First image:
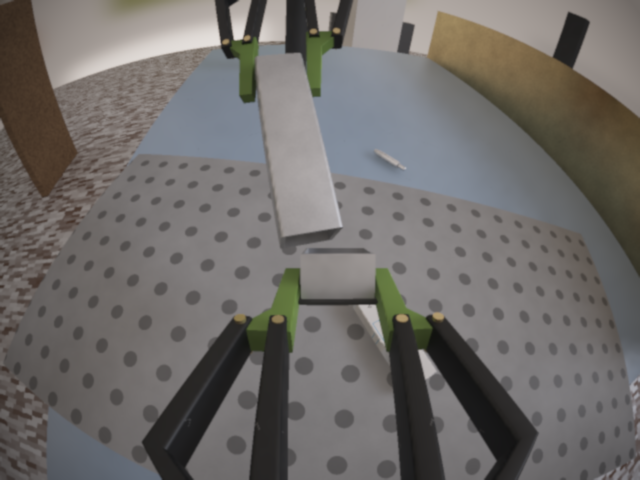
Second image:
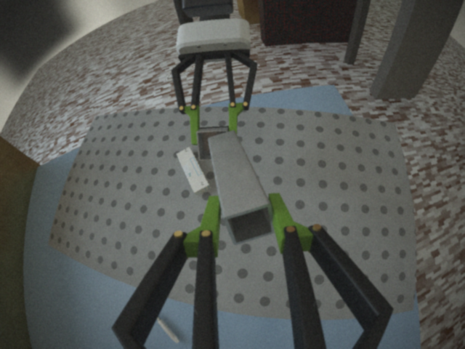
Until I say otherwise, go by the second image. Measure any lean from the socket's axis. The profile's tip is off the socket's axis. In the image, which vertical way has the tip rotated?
Up
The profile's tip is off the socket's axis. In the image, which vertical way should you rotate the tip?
Down
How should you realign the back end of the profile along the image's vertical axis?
Tilt it up
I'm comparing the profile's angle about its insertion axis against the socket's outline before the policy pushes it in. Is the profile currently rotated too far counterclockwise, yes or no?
Yes.
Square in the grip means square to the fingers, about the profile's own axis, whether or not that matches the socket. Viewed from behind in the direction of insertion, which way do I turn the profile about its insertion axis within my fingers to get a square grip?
Clockwise
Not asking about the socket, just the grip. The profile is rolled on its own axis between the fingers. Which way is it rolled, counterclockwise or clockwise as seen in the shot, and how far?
Counterclockwise, 11°
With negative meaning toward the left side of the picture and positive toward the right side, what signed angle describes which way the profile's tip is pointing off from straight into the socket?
-12°
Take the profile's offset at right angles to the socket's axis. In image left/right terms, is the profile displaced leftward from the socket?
No
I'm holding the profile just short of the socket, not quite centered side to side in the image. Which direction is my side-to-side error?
Rightward.
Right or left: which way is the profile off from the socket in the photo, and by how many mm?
Right, 14.1 mm
